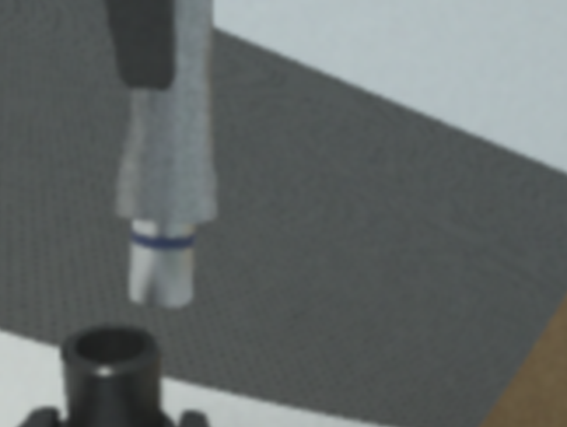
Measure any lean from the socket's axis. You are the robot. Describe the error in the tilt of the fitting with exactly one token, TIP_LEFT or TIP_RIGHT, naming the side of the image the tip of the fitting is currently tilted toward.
TIP_LEFT

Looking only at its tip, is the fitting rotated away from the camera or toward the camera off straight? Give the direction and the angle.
Toward the camera, 7.8°

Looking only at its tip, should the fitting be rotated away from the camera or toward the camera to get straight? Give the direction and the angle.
Away from the camera, 7.8°

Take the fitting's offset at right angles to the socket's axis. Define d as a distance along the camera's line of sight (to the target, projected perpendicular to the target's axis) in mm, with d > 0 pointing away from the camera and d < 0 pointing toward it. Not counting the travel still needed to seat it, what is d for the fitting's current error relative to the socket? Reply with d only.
6.5

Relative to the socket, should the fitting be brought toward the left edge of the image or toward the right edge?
It should be brought toward the left edge.

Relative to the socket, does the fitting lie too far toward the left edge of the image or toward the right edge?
It lies too far toward the right edge.

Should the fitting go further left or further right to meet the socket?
left
